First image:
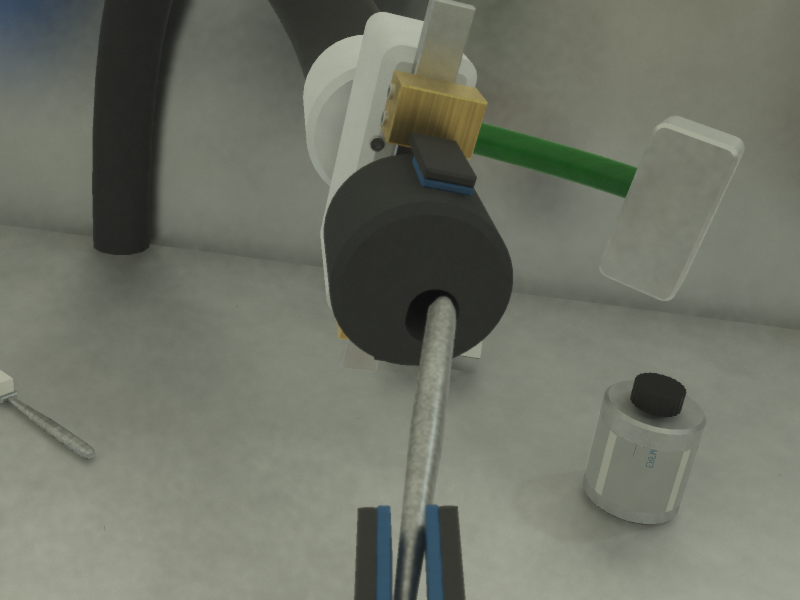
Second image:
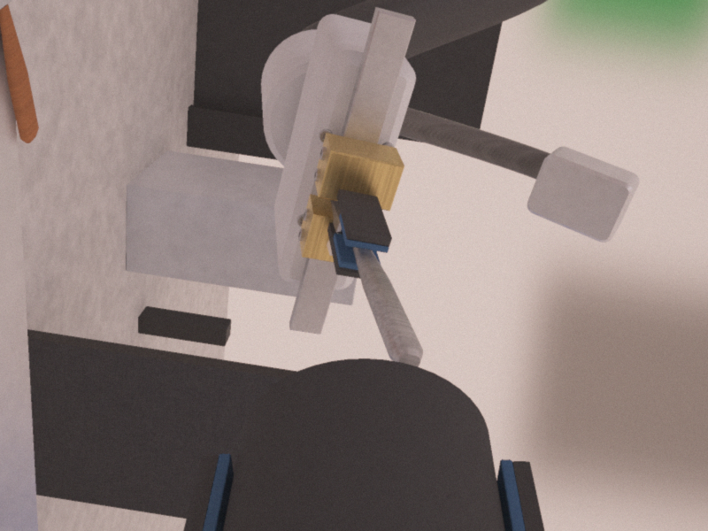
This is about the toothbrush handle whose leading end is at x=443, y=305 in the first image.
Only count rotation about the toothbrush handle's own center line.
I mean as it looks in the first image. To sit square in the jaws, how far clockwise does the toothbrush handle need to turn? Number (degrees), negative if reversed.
5
